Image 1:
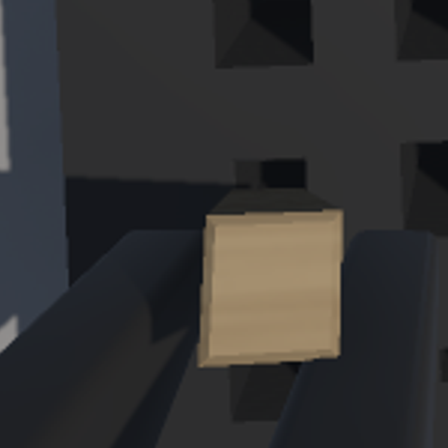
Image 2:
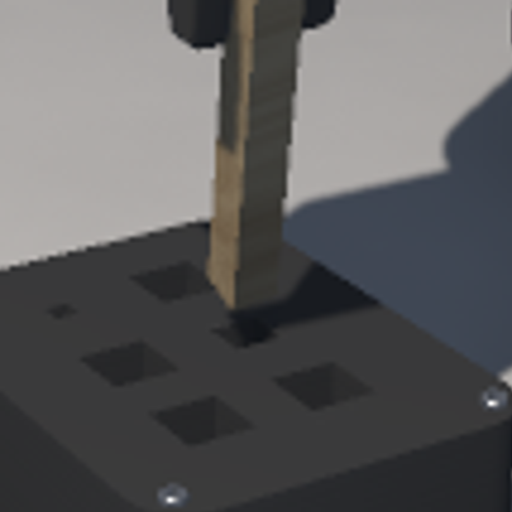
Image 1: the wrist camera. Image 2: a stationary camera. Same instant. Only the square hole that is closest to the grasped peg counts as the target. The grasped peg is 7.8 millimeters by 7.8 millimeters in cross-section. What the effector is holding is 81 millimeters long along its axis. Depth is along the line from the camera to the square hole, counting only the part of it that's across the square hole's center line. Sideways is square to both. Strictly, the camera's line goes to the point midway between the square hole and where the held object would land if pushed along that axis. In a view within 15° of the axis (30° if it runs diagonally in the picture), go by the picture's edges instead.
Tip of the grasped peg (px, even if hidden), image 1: [265, 226]
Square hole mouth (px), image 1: [270, 196]
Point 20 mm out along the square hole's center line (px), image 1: [234, 280]
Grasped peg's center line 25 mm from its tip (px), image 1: [266, 237]
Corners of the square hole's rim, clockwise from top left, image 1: [233, 163], [303, 160], [306, 229], [236, 232]
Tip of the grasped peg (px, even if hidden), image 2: [242, 287]
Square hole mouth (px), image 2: [246, 331]
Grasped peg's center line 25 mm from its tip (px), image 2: [250, 176]
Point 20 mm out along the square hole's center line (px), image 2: [248, 213]
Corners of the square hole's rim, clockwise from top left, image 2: [210, 327], [254, 315], [283, 335], [238, 347]
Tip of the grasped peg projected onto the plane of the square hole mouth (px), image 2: [241, 332]
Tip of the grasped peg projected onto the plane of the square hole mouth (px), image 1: [277, 196]
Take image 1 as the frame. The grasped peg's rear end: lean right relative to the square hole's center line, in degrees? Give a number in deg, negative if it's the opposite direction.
1
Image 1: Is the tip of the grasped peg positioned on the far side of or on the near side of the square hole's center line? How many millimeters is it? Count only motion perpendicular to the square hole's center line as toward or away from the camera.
0 mm
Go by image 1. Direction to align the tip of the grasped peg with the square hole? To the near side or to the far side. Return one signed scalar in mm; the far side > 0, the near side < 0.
0
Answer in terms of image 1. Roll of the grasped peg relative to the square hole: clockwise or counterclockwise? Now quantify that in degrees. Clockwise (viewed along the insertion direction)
3° clockwise
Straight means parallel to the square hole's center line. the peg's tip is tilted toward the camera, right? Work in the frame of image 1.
no
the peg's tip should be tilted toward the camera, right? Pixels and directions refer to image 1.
yes
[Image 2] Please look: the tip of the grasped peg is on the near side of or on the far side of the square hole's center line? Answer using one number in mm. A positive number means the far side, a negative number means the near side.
0
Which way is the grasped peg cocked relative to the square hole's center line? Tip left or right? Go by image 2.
Left
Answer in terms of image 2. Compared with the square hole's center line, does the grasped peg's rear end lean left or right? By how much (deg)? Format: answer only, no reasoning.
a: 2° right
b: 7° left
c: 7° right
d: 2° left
a
